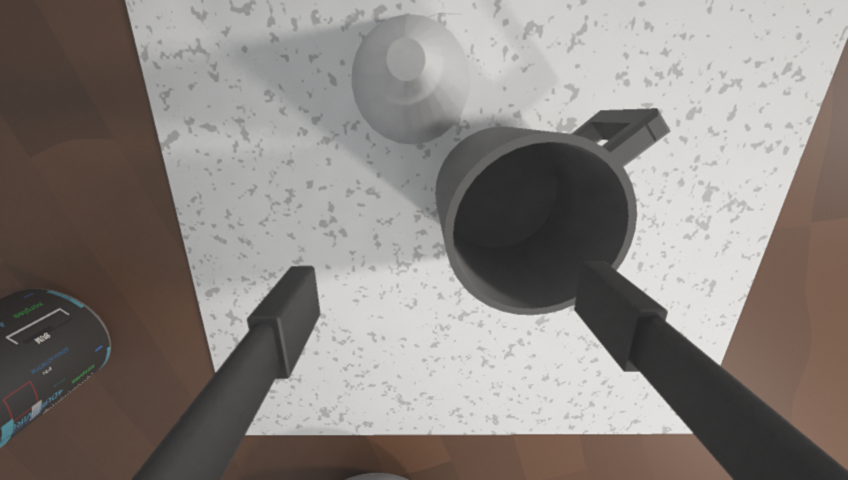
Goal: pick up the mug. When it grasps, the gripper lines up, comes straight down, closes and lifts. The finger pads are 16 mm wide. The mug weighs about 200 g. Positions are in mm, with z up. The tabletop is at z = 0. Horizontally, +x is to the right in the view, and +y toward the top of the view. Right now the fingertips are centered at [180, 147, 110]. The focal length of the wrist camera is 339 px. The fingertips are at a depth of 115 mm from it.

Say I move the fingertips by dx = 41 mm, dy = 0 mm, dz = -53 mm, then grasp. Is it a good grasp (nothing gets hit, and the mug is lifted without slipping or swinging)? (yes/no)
yes

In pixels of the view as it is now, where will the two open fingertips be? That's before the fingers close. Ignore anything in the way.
[431, 238] and [611, 235]

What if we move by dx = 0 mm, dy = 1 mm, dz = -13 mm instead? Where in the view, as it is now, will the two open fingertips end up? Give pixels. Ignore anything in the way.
[327, 272] and [562, 268]

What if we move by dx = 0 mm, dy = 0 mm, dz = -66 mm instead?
[353, 229] and [521, 227]
